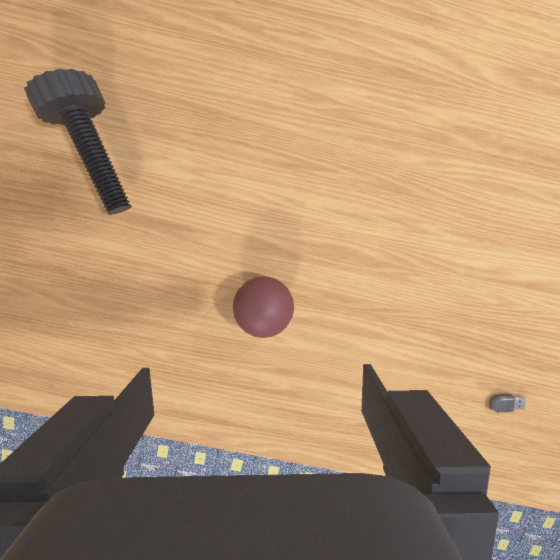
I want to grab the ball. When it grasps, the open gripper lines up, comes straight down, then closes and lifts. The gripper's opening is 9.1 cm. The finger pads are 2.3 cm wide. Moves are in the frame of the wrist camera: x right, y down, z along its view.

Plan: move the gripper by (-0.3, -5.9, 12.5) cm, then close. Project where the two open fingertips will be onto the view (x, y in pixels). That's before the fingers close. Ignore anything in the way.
(208, 267) and (319, 265)

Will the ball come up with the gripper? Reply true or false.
false

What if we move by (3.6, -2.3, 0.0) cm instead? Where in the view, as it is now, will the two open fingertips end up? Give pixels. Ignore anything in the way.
(236, 339) and (445, 336)

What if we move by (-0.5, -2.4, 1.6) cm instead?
(155, 331) and (343, 328)

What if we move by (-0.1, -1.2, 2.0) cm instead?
(166, 354) and (349, 351)

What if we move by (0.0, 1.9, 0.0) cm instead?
(152, 435) and (362, 431)

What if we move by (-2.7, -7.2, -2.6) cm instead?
(46, 211) and (304, 208)

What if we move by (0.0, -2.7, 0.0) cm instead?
(152, 330) and (362, 326)

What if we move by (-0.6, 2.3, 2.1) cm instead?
(157, 423) and (339, 420)
